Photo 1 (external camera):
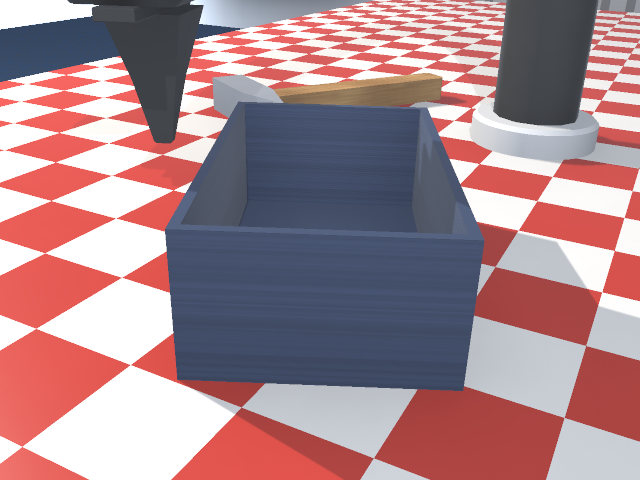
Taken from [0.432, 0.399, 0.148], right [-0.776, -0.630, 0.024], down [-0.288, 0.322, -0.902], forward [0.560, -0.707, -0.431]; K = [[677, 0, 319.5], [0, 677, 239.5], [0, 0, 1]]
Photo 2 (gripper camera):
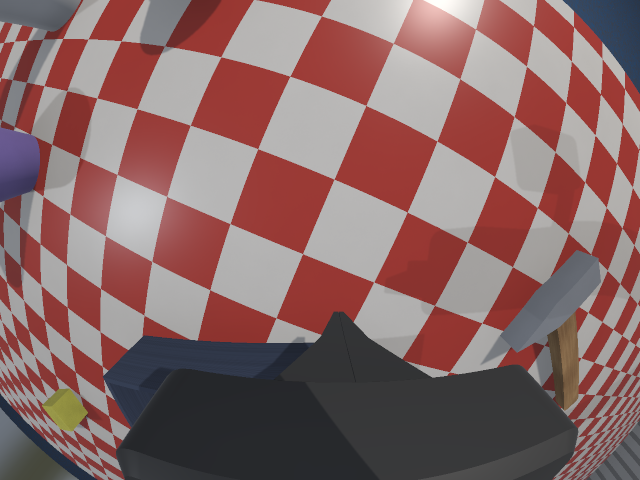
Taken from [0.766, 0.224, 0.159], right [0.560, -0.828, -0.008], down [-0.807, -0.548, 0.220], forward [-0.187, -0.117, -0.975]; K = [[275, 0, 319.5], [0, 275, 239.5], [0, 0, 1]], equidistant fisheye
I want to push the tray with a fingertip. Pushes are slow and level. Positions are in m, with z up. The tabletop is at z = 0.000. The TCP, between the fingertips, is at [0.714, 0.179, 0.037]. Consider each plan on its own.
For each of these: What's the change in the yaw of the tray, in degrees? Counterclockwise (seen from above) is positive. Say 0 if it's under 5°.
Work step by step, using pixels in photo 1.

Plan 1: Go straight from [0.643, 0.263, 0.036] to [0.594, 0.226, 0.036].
Center of mass: [326, 231]
Path: [112, 231] to [269, 236]
Looking along the push, its line passes 0.038 m right of the center of mass.
Pushing on the right turns it counterclockwise.
Answer: 16

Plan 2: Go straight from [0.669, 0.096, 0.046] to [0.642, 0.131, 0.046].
Center of mass: [326, 231]
Path: [328, 111] to [326, 134]
Looking along the push, its line passes 0.002 m right of the center of mass.
That leaves almost no lever to turn it.
Answer: 0
